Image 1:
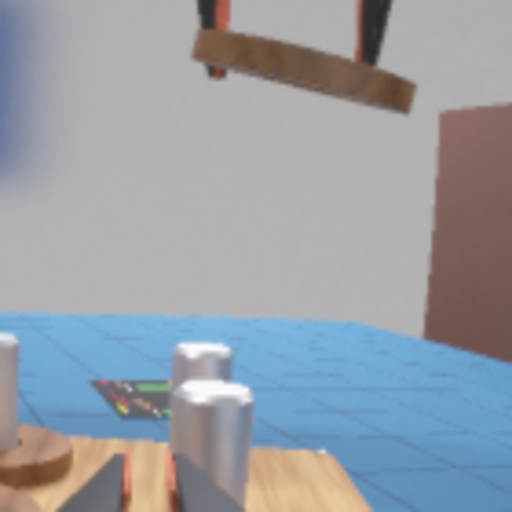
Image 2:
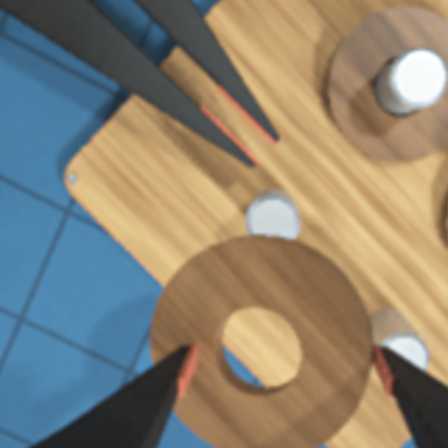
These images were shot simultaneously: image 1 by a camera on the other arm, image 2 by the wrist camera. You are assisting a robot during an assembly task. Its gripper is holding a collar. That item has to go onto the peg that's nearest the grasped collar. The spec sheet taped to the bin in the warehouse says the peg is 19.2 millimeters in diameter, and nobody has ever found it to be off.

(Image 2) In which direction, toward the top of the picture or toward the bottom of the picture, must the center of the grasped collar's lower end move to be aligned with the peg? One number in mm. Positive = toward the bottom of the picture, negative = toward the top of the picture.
-23.7
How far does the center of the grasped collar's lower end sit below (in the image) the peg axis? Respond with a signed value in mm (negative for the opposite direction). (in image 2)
23.7
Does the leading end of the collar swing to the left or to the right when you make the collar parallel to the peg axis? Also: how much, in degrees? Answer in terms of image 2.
left, 13°
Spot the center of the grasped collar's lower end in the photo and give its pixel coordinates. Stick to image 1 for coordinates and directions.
(300, 85)
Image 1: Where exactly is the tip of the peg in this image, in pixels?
(215, 388)
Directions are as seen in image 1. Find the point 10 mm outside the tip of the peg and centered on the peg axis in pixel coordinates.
(218, 346)
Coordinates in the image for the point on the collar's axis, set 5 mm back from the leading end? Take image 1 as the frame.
(305, 66)
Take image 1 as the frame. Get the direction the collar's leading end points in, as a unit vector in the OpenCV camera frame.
[-0.20, 0.89, 0.41]
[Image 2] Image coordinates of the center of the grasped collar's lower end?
(264, 344)
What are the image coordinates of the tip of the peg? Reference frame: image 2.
(273, 222)
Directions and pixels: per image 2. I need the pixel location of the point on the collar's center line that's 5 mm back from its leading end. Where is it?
(259, 349)
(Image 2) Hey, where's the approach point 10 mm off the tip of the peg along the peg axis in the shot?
(272, 225)
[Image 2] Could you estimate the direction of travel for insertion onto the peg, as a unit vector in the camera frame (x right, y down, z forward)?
[0.00, -0.24, 0.97]
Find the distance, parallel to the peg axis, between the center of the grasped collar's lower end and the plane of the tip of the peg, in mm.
75.4 mm
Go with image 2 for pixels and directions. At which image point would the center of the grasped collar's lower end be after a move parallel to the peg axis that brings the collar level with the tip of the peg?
(268, 289)
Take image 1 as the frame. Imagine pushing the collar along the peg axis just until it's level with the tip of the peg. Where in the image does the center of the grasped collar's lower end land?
(280, 380)
